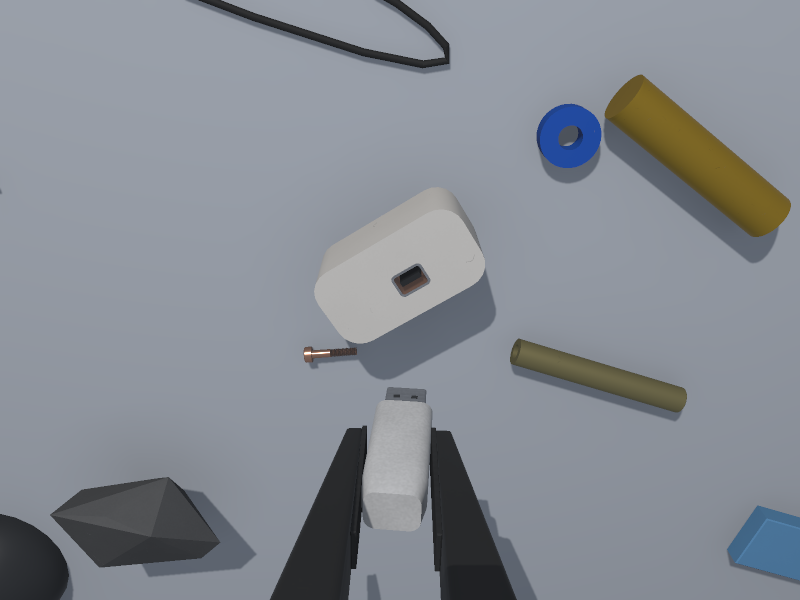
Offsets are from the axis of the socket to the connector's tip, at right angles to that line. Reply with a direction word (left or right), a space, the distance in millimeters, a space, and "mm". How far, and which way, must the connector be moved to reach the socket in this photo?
right 3 mm
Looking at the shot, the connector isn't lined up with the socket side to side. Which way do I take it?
Right
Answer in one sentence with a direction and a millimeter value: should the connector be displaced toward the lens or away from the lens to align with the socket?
It should be displaced 1 mm toward the lens.
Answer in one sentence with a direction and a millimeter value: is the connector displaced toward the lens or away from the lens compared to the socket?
It is displaced 1 mm away from the lens.
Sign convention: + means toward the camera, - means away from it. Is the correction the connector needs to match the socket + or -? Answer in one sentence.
The correction is +.
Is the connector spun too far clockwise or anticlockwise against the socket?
clockwise
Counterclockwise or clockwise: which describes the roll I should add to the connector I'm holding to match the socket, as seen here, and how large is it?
Counterclockwise, 33°.
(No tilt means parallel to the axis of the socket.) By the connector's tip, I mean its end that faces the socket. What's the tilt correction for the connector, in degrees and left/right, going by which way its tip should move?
5° left
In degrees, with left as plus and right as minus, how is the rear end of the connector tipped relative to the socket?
+5°
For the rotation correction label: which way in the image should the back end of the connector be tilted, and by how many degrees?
Right, 5°
